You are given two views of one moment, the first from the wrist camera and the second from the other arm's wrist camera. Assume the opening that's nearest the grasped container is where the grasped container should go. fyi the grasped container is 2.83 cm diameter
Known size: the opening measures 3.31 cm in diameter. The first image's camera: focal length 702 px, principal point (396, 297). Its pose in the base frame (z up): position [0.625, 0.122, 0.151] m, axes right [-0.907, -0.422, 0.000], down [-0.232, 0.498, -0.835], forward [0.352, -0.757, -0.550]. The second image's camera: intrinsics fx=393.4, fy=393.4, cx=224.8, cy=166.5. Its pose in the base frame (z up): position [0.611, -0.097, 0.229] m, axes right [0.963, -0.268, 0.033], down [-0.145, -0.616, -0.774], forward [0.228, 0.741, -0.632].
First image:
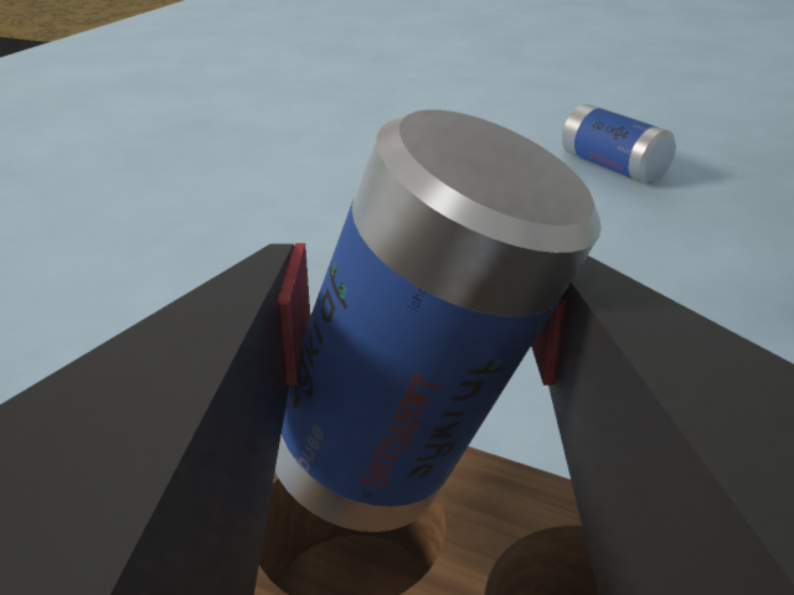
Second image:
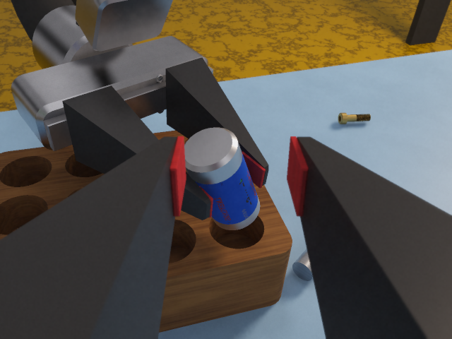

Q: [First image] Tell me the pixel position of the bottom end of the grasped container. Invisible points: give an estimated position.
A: (352, 460)
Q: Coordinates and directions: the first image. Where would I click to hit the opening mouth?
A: (349, 520)
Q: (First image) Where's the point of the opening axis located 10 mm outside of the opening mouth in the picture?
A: (347, 480)
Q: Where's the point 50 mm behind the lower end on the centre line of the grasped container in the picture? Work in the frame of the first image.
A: (479, 201)
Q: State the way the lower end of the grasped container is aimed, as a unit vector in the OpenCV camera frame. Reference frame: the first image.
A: [-0.34, 0.75, 0.57]
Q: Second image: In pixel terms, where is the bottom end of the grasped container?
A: (236, 210)
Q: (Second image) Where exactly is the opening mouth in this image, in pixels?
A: (236, 226)
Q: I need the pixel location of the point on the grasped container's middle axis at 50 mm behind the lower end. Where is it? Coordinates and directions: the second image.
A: (210, 153)
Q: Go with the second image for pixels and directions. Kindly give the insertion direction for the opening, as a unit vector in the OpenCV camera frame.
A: [-0.03, 0.77, 0.63]
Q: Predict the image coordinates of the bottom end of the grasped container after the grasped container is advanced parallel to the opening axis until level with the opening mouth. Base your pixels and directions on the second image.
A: (235, 227)
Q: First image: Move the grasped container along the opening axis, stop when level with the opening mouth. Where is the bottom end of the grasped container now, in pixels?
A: (355, 520)
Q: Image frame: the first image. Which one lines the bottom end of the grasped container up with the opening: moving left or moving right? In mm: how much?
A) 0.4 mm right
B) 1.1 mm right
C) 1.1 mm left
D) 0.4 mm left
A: C
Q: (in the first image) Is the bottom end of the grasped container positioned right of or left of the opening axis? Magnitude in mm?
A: Right, 1.1 mm
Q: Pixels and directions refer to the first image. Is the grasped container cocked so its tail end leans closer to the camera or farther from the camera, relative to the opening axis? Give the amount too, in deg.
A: Closer, 6 degrees
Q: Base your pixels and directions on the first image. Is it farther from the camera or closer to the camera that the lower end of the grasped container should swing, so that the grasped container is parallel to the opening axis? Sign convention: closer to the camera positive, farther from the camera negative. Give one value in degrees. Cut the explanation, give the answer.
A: 6
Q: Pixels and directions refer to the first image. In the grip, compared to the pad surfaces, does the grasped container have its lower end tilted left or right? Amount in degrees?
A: Left, 20 degrees
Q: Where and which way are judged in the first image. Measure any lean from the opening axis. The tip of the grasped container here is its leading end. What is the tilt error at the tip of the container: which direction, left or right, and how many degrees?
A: Left, 19°
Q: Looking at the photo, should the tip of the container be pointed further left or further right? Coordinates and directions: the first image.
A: It should be pointed further right.
